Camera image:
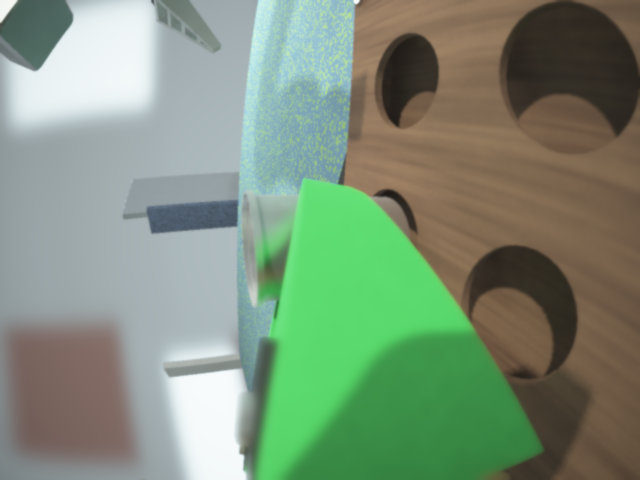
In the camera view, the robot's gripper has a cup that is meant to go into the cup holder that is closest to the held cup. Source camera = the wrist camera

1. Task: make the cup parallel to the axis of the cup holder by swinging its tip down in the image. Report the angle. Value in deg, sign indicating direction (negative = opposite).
-1
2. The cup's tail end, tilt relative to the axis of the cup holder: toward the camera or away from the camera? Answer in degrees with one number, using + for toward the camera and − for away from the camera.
-2
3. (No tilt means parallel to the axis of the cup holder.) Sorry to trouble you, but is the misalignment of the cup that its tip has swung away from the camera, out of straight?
No
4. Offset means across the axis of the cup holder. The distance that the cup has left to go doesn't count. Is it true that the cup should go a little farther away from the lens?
Yes
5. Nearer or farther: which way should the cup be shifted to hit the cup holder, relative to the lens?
Farther
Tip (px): (385, 238)
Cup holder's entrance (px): (386, 236)
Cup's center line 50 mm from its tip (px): (250, 249)
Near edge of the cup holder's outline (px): (417, 233)
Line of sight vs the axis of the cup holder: 54°
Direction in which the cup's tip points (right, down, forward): [0.95, -0.08, 0.32]
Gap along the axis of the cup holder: 5.0 mm
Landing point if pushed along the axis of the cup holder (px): (395, 237)
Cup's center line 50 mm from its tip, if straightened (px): (251, 250)
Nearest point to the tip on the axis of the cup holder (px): (376, 237)
